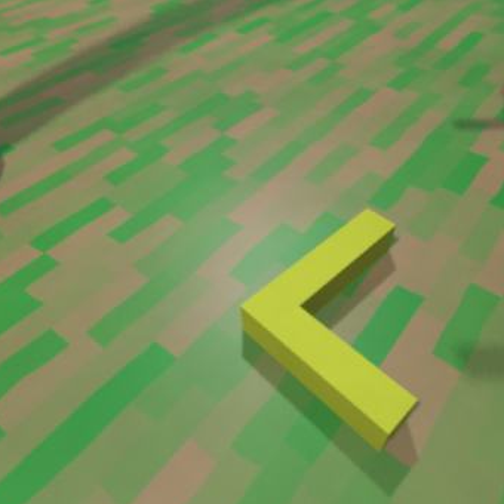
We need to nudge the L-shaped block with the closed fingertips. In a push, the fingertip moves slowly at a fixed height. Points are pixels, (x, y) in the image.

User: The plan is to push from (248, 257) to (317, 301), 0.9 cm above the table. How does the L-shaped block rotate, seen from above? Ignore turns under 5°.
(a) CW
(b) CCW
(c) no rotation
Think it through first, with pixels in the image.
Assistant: In the image, it goes mostly right.
The center of mass is at (327, 310).
The push's line passes through the center of mass.
Pushing right, through the center of mass, slides it with almost no turn.
Answer: c
